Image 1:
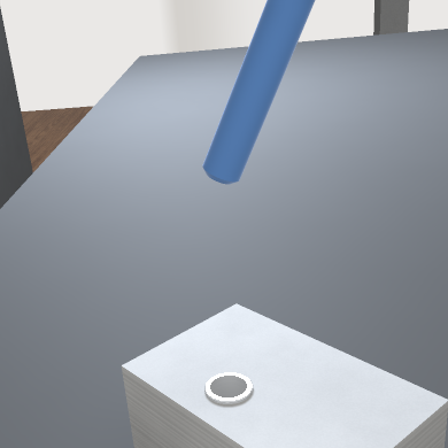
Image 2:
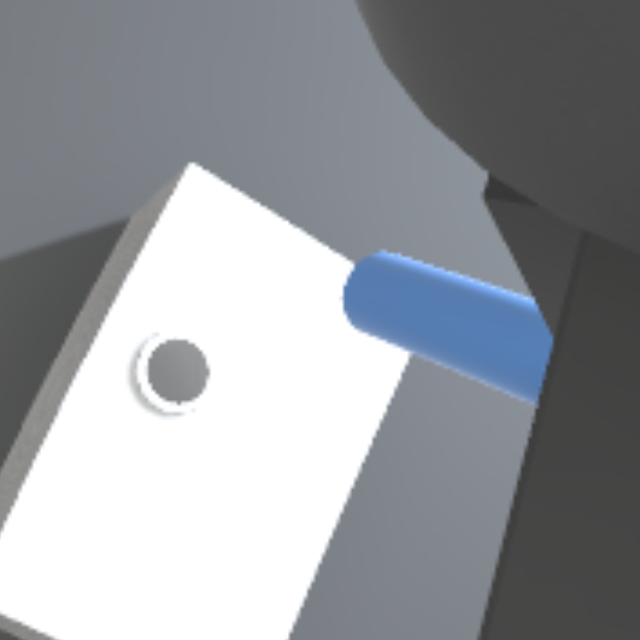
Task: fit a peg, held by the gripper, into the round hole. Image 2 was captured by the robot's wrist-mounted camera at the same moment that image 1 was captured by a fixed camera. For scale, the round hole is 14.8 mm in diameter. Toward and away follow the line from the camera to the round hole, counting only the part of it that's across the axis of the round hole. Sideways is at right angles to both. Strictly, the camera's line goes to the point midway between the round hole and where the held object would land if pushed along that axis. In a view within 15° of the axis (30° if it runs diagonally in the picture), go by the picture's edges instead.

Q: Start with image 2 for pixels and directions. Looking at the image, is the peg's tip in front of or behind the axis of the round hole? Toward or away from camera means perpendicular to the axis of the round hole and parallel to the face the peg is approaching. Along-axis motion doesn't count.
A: Behind

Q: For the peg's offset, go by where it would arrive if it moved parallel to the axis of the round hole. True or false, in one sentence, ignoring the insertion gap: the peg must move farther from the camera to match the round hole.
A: False, it must not move farther from the camera.

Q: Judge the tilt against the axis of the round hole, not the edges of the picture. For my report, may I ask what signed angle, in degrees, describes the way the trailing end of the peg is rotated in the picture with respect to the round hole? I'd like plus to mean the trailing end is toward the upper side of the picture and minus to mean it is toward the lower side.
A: -25°

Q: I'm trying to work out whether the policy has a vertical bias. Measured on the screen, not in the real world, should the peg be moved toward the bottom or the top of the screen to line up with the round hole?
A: Top
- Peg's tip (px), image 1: [219, 177]
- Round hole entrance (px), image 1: [228, 386]
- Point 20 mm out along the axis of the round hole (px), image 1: [225, 343]
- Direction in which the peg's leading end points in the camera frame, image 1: [-0.33, 0.84, 0.43]
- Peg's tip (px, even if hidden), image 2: [371, 290]
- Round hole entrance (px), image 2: [178, 371]
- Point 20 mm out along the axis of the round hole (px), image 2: [209, 354]
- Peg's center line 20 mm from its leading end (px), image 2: [445, 318]
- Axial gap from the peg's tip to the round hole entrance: 86.4 mm
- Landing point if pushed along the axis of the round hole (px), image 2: [191, 376]
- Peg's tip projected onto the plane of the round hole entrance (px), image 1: [233, 382]

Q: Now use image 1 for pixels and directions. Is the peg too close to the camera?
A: No.

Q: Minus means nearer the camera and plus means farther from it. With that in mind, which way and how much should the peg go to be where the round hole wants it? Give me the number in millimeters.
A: -2.5 mm
